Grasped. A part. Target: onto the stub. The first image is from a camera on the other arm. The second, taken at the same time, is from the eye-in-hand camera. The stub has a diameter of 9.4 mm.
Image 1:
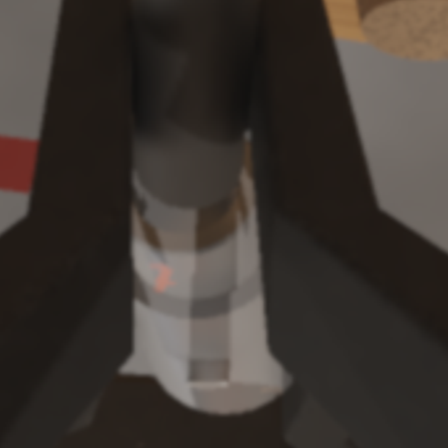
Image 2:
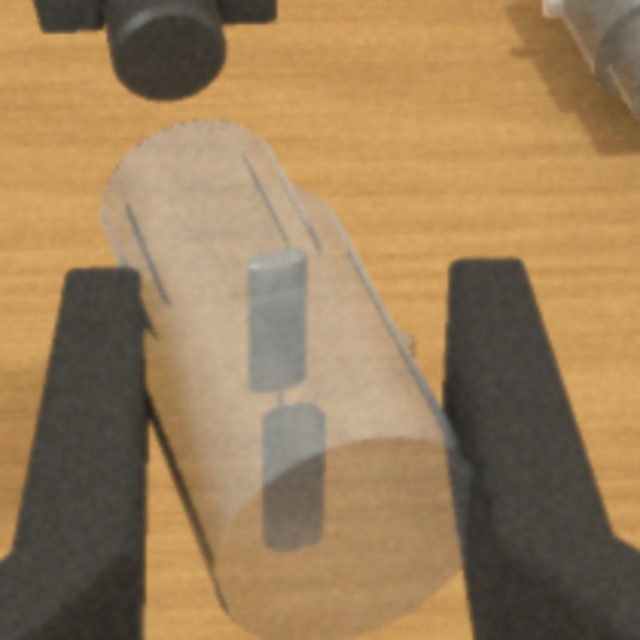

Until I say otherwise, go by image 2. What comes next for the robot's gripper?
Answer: Swing the part's back end 8° left, pivoting on its leading end. Shift the part 1 mm right and 4 mm toward the camera. Then guide it straight on.
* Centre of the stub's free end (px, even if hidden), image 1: (188, 160)
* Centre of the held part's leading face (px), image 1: (184, 181)
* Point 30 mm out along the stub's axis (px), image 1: (181, 300)
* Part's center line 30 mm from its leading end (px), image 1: (220, 305)
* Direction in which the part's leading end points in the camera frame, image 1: [-0.12, -0.59, -0.80]
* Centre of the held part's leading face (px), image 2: (190, 193)
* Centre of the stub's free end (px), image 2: (170, 58)
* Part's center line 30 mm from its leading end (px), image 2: (317, 469)
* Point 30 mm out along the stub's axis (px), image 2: (225, 302)
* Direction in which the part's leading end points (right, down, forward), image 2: [-0.30, -0.55, 0.78]
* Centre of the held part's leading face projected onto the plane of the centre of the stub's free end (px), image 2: (169, 100)
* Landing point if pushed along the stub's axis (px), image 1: (187, 116)
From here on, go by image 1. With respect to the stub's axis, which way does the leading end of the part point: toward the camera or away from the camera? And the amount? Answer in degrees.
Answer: Toward, 1°
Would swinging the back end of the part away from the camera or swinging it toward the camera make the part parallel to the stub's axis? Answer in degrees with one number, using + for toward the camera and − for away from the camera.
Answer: 1
